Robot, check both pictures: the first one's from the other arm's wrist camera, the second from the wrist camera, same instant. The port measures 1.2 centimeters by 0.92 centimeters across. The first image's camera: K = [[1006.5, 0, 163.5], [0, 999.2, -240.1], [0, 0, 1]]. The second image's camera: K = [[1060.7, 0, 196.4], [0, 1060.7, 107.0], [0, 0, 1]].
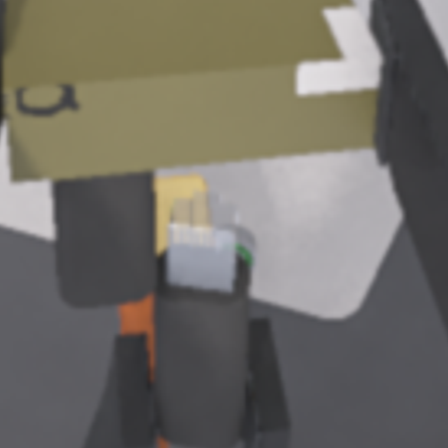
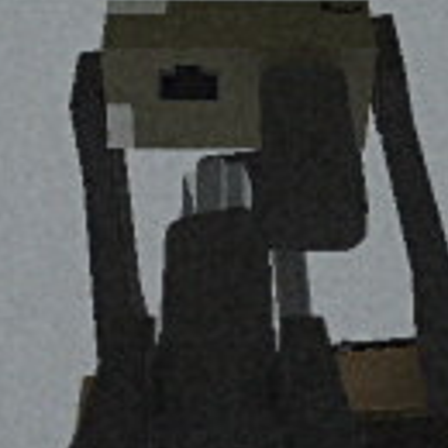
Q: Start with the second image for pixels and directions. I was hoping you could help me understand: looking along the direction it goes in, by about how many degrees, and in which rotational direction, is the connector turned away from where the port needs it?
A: 16° counterclockwise
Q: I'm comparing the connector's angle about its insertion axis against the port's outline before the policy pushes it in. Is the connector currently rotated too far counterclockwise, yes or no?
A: Yes.
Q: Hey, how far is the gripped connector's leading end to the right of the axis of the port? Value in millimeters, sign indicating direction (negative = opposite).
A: 6.1
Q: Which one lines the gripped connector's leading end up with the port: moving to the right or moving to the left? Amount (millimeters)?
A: left, 6.1 mm
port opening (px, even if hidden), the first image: (240, 85)
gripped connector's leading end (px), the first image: (203, 214)
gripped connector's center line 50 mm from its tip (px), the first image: (199, 397)
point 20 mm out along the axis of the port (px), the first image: (237, 175)
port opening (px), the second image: (188, 86)
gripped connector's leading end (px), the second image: (217, 179)
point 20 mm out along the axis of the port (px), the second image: (186, 149)
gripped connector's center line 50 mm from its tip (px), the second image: (217, 397)
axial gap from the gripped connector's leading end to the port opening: 28.2 mm
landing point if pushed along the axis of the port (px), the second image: (217, 87)
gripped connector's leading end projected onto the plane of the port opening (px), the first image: (205, 89)
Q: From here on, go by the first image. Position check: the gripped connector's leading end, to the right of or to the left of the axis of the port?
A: left
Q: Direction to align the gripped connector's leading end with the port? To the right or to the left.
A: right
